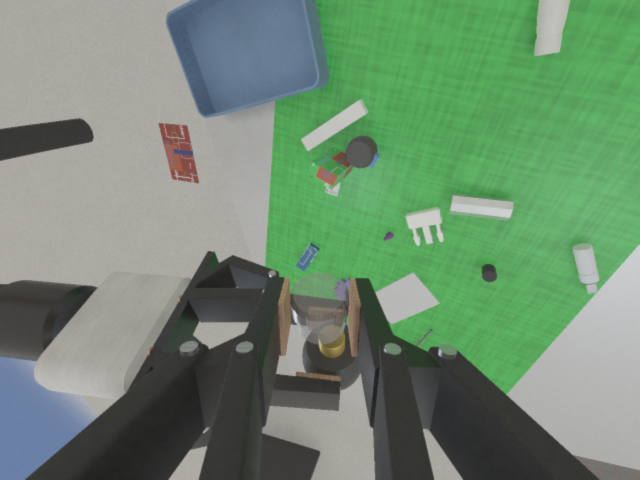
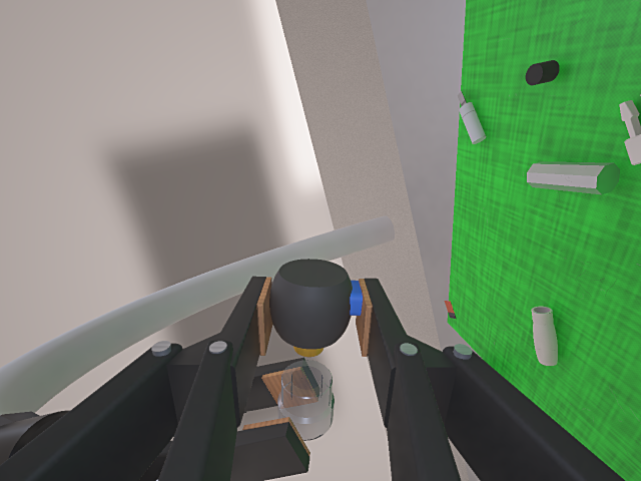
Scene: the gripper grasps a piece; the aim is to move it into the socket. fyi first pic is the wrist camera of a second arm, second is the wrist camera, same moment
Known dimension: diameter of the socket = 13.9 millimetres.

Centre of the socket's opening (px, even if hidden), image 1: (321, 322)
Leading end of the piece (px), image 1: (331, 336)
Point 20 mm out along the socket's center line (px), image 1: (323, 343)
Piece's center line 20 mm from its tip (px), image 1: (332, 353)
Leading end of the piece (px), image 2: (308, 347)
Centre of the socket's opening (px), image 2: (307, 377)
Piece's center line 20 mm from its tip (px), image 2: (311, 307)
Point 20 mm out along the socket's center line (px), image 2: (308, 339)
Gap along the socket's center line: 12.4 mm
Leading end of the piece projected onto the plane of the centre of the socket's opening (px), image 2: (307, 369)
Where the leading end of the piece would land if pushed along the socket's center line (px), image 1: (331, 323)
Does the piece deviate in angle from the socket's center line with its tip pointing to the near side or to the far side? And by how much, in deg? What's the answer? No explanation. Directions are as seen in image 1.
1° to the near side
